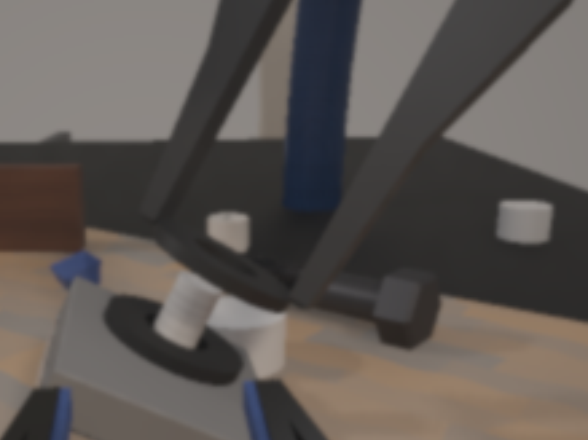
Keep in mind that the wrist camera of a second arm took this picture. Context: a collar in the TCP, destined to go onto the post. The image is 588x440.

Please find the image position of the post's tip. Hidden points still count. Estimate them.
(201,282)
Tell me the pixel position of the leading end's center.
(218,271)
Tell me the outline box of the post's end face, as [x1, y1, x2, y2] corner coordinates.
[180, 271, 222, 294]
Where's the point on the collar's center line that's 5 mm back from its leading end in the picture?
(225,258)
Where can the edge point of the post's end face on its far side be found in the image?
(203,278)
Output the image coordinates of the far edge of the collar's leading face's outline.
(223,259)
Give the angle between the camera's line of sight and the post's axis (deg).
77°
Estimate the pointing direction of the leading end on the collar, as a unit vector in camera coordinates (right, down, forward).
[-0.49, 0.85, 0.21]
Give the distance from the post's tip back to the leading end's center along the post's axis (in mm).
6.8 mm
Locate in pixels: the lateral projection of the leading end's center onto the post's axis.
(209,265)
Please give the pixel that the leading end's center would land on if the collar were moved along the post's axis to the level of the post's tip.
(209,289)
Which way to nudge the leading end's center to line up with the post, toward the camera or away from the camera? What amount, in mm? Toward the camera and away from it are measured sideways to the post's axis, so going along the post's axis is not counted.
Hard to tell from this view: probably between 7.0 mm toward and 10.0 mm away. I'd look again from closer, or from another side.
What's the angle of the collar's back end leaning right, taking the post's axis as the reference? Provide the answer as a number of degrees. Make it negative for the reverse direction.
4
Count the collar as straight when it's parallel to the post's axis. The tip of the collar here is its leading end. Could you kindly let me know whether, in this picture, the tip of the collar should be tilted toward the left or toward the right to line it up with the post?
The tip should be tilted toward the right.
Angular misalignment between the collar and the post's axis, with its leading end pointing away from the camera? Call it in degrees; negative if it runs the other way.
-1
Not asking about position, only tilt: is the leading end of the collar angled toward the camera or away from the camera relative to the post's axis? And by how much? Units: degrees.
Toward, 1°
